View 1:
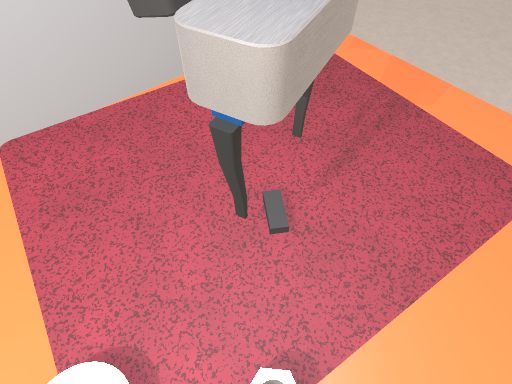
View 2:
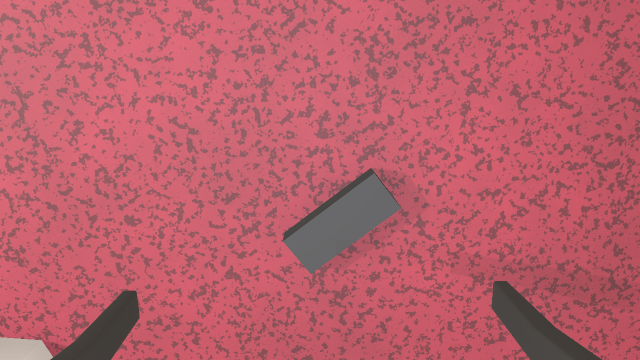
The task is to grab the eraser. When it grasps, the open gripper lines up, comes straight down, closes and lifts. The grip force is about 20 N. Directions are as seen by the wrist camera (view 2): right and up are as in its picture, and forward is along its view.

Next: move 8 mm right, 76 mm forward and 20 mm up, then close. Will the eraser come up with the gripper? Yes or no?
Yes

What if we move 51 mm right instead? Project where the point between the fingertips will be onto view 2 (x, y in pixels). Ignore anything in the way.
(488, 300)

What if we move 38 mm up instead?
(316, 171)

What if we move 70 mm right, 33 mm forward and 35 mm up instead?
(509, 181)
